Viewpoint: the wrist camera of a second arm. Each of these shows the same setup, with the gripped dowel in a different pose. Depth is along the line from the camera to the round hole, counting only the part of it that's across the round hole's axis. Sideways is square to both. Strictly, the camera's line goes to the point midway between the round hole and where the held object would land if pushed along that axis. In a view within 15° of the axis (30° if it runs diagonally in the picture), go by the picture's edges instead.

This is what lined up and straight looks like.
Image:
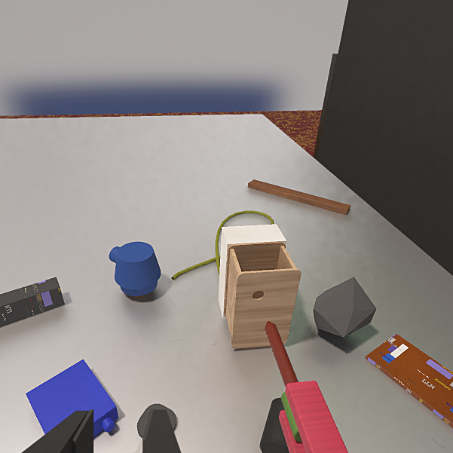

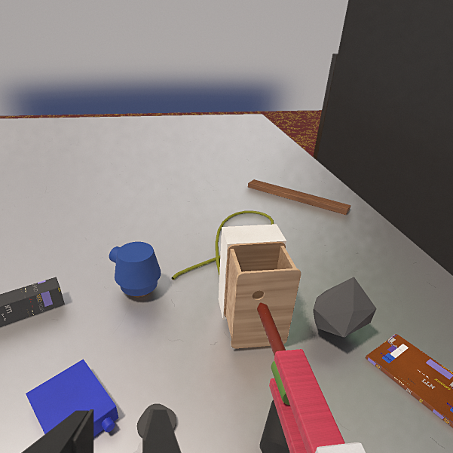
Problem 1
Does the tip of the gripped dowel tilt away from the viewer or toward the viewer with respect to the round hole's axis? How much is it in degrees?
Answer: 2° away
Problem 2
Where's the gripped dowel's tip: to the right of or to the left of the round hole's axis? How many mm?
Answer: 0.6 mm left
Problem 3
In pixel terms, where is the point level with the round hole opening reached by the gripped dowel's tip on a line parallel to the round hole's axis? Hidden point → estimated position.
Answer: (258, 296)

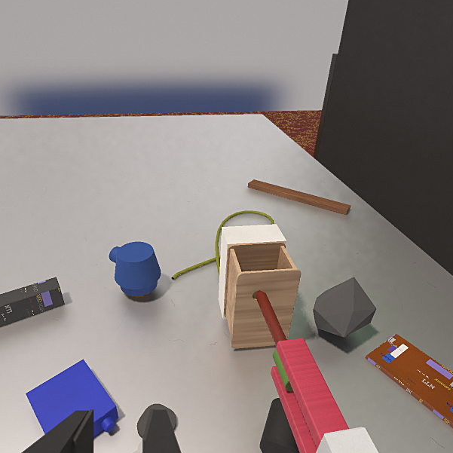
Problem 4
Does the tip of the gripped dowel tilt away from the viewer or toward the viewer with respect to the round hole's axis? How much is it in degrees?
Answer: 4° toward
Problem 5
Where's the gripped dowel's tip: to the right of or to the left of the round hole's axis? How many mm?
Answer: 1.7 mm right
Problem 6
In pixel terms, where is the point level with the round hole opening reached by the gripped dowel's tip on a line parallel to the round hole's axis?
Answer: (258, 291)

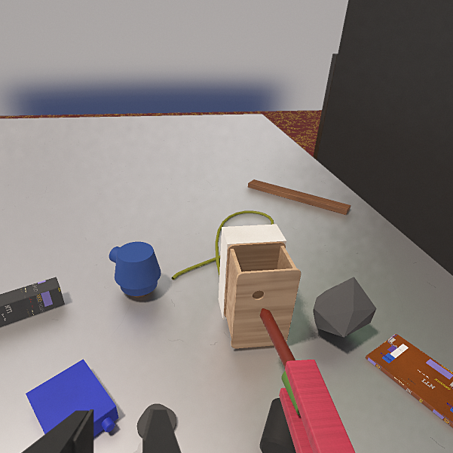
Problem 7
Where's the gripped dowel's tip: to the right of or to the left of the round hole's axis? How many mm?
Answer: 0.5 mm left
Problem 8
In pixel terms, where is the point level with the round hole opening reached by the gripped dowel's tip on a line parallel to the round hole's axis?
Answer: (257, 295)

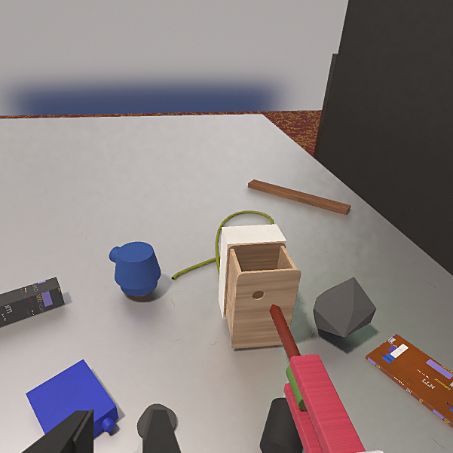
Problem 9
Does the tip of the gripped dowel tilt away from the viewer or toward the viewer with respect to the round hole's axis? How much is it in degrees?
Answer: 0°
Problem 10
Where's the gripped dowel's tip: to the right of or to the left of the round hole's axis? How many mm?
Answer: 8.1 mm right
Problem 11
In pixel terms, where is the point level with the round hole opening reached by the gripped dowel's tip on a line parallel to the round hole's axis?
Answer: (268, 295)

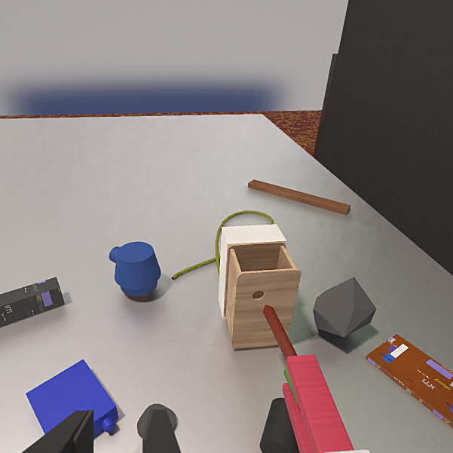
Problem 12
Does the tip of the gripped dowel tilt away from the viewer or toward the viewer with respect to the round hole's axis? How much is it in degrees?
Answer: 2° toward
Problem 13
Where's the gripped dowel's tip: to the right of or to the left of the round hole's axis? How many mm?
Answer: 2.9 mm right
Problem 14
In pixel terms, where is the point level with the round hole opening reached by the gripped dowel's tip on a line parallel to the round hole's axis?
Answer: (262, 297)

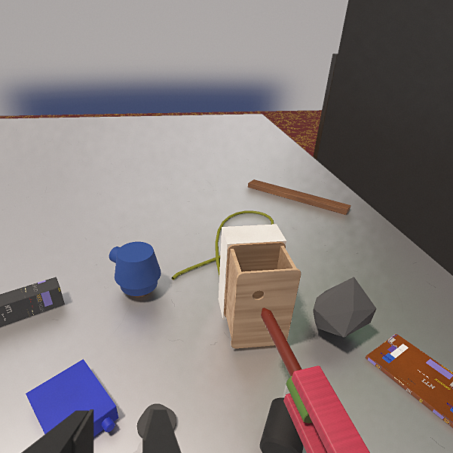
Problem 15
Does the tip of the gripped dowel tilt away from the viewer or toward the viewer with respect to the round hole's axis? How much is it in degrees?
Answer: 8° toward
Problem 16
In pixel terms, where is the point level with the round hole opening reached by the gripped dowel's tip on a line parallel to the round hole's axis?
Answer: (257, 292)

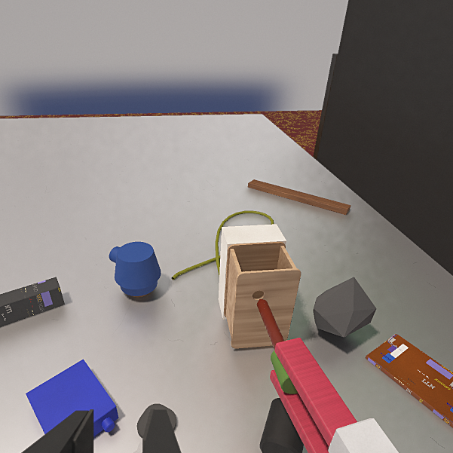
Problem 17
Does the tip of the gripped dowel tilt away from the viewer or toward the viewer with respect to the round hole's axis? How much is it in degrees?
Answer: 4° away
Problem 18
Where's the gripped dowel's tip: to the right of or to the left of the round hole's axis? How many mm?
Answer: 0.3 mm right
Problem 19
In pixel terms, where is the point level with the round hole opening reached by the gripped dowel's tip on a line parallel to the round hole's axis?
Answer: (260, 298)
